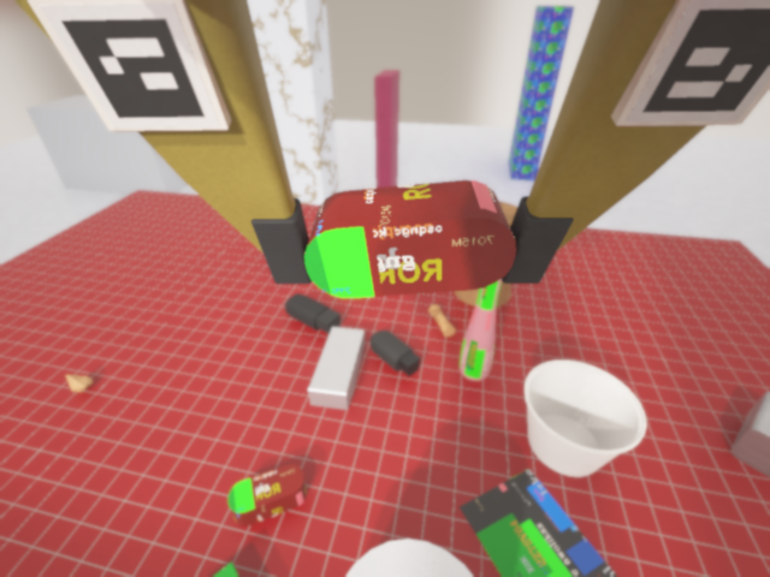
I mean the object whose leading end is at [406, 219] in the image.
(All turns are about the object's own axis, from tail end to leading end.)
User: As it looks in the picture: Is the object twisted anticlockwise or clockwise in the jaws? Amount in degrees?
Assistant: 5.8° anticlockwise
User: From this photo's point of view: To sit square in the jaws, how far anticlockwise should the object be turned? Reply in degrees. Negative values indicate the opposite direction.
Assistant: -5.8
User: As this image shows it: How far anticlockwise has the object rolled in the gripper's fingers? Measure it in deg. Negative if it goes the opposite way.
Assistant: 5.8
